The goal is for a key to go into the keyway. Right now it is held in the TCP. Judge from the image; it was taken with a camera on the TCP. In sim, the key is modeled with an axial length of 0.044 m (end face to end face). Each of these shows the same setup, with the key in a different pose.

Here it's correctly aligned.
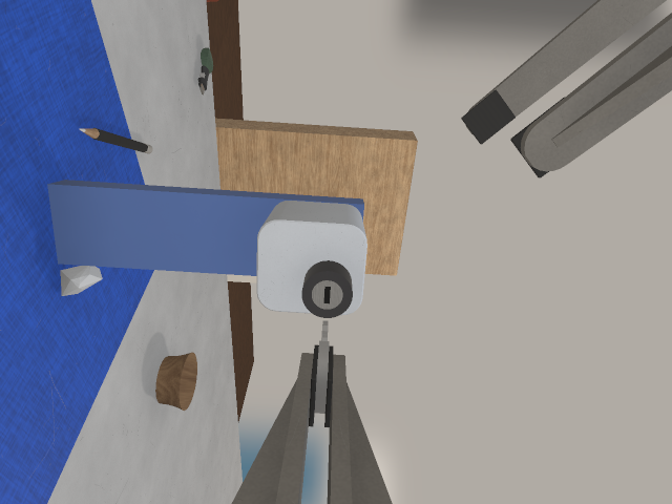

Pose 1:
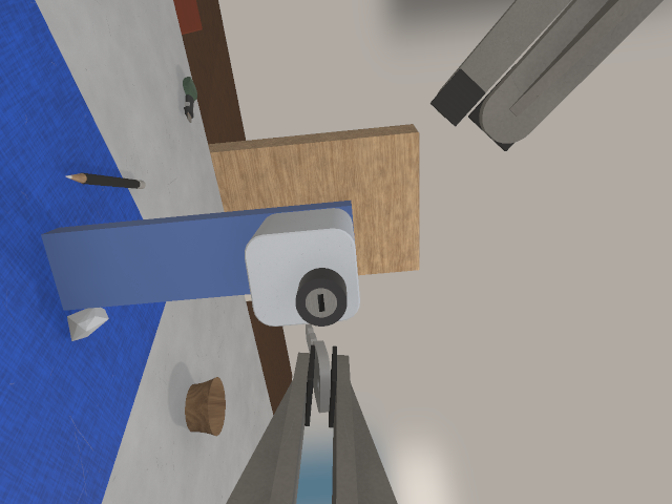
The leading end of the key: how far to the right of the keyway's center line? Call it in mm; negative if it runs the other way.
-4

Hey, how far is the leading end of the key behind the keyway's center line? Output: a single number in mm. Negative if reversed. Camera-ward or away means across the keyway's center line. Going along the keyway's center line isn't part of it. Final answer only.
0

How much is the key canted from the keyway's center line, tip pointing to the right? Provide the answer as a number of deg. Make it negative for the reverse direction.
-10

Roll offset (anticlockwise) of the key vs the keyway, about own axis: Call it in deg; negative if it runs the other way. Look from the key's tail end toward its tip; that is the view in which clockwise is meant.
-6

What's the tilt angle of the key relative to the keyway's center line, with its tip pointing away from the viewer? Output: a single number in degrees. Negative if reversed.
3
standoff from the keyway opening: 24 mm

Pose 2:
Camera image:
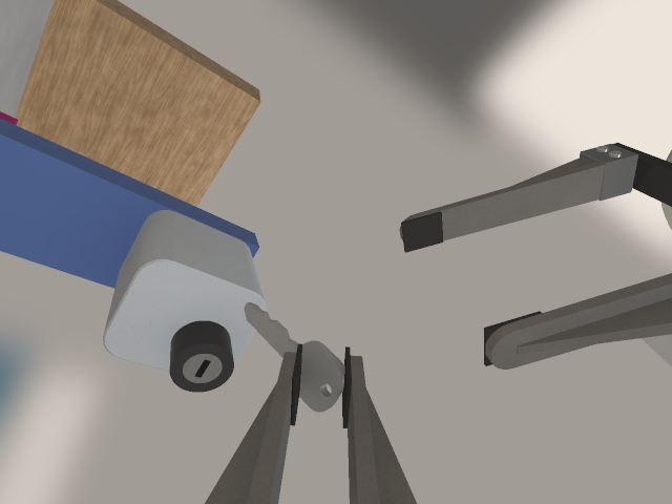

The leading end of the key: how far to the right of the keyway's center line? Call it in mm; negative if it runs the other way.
18

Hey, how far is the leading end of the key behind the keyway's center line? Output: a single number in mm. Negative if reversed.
-25

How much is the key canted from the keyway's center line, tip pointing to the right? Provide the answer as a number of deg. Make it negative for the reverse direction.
-29

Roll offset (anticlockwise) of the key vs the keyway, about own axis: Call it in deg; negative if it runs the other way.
8

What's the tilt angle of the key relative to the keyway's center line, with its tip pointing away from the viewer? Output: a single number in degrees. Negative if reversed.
-19
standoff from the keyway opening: 1 mm

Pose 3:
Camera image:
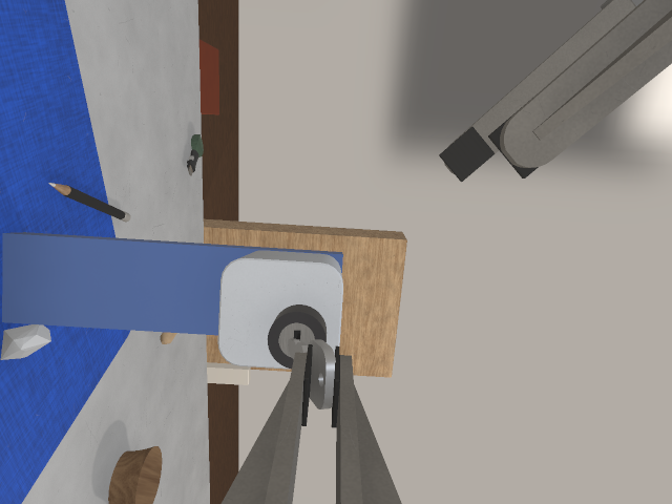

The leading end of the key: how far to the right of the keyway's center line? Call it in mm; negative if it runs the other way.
-2

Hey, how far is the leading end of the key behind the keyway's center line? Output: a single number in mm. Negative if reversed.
1

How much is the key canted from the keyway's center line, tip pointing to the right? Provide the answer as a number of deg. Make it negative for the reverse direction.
-19

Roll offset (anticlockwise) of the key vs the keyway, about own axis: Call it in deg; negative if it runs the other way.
0
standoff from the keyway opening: 1 mm

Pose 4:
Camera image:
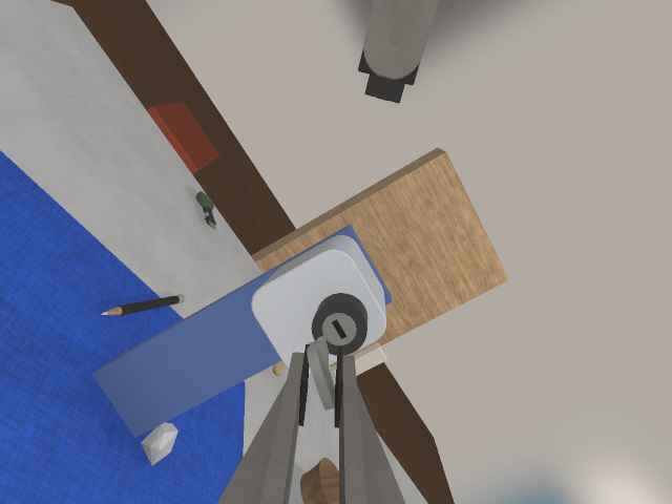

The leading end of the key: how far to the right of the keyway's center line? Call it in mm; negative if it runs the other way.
-5

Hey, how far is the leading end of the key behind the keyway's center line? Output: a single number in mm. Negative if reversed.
2

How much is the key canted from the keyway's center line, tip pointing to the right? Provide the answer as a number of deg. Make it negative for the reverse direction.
-5

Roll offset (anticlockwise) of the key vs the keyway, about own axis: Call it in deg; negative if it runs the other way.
-12

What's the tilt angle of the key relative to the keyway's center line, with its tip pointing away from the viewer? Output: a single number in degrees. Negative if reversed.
5
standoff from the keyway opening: 9 mm

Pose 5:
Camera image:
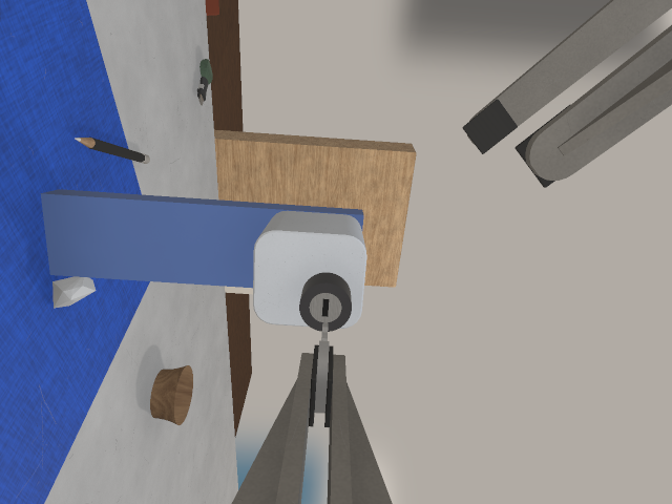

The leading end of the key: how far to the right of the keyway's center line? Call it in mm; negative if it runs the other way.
0

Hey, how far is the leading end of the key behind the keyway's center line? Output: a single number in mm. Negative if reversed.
-2

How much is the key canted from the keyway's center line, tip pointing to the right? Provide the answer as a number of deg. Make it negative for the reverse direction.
0

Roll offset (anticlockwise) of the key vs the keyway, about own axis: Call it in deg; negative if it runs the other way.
0

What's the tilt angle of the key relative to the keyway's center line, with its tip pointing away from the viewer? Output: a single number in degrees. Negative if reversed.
0
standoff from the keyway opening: 20 mm

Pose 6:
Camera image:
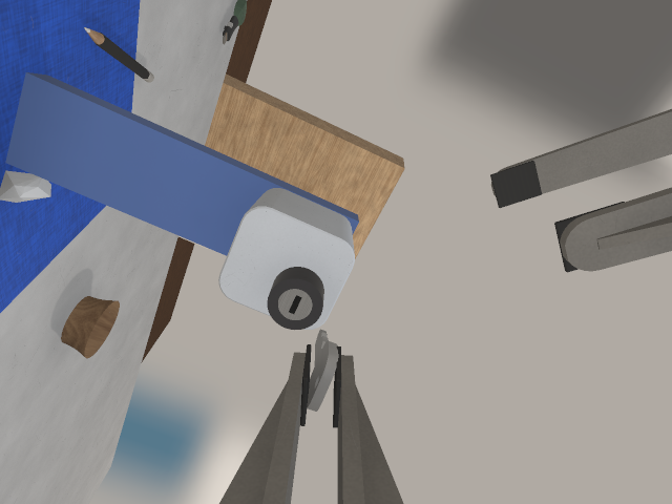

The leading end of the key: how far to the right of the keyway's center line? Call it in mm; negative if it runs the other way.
12

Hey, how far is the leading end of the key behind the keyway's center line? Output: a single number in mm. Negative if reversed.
5

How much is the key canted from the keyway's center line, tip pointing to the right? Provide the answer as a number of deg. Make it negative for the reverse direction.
-1

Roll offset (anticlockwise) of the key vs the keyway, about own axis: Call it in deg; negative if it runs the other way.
2

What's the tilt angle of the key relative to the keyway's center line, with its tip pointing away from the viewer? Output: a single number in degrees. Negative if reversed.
7
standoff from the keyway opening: 10 mm

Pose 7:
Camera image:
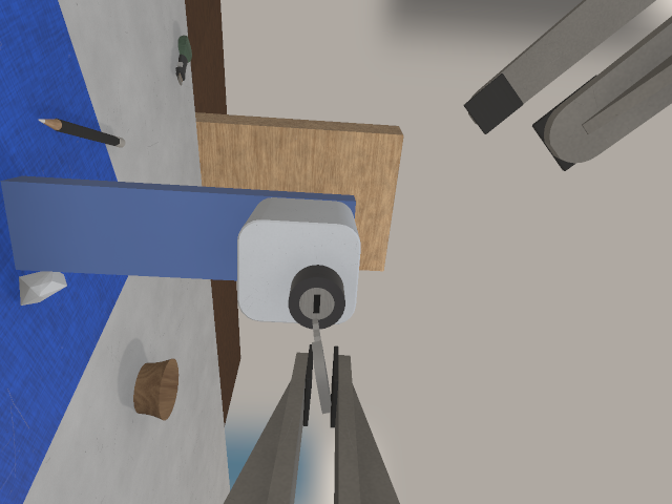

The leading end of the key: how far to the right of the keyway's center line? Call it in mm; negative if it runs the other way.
0

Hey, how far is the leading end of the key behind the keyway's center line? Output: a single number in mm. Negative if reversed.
4

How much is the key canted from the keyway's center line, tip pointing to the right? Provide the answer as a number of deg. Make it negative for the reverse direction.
-4

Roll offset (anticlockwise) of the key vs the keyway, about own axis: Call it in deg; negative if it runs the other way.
12

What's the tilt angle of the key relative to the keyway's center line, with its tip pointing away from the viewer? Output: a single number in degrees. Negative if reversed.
-1
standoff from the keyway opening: 7 mm
